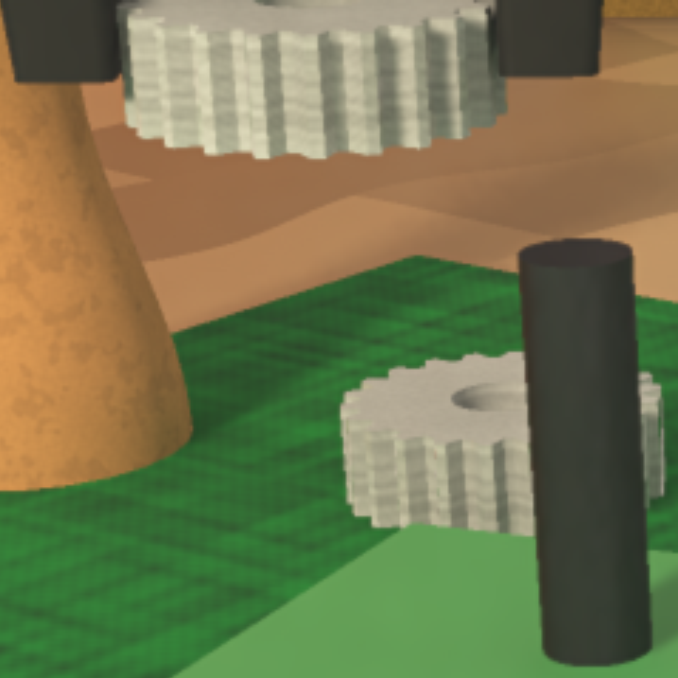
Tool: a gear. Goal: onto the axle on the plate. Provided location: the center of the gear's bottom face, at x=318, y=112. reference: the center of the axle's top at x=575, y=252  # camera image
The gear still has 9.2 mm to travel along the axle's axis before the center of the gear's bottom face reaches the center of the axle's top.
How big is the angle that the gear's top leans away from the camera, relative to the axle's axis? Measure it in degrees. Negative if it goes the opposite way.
-1
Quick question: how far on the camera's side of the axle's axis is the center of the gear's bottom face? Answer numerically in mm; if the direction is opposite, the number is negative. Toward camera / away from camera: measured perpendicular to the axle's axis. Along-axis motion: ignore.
-24.6
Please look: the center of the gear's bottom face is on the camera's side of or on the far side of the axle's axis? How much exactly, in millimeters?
Far side, 24.6 mm
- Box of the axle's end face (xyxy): [517, 238, 632, 267]
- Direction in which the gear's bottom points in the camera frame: [-0.01, 0.91, 0.41]
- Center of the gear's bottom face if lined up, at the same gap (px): x=569, y=157
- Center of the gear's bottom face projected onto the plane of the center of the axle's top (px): x=326, y=203
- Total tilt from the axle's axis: 1°
